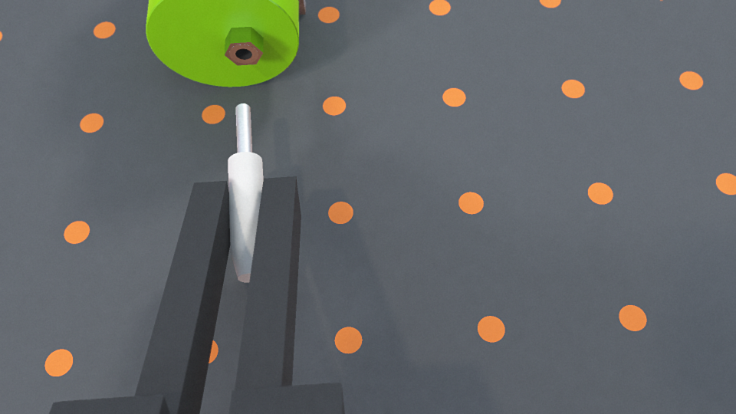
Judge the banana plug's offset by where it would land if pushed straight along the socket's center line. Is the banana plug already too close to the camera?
No
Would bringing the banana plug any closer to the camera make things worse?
No
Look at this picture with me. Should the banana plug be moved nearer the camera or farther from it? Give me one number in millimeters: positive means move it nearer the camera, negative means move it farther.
+5 mm
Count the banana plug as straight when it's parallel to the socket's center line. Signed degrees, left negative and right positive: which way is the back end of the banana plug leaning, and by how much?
+3.2°
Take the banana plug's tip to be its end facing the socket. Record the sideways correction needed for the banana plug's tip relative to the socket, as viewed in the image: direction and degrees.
Right, 3.2°
